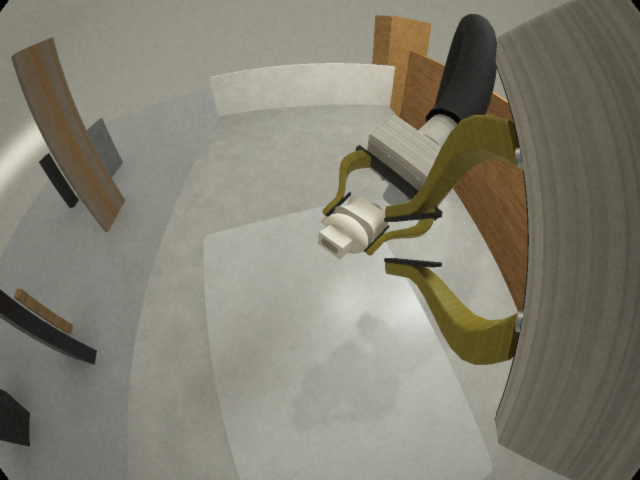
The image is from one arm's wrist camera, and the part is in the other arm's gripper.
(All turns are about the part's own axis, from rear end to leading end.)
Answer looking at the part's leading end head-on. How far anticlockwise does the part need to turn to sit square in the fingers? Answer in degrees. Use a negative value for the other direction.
-13
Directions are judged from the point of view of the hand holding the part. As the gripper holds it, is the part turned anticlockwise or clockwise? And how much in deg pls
13° clockwise
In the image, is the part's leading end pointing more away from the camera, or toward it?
Toward
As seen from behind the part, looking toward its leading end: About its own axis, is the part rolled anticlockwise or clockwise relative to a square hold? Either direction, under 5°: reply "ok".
Clockwise
